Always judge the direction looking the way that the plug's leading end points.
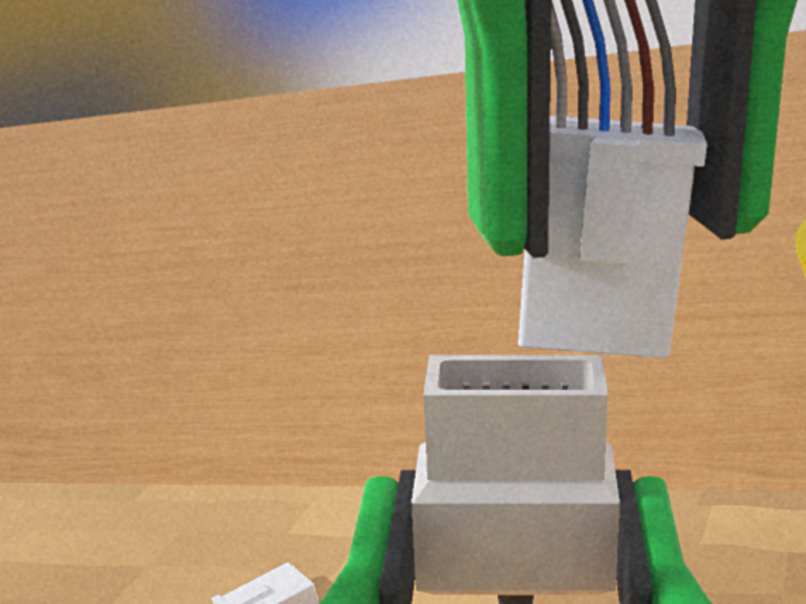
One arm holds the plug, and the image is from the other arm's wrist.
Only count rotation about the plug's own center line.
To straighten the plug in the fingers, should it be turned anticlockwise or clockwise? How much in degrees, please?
19° anticlockwise

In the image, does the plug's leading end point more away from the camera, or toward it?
away

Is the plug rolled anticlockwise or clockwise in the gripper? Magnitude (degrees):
19° clockwise
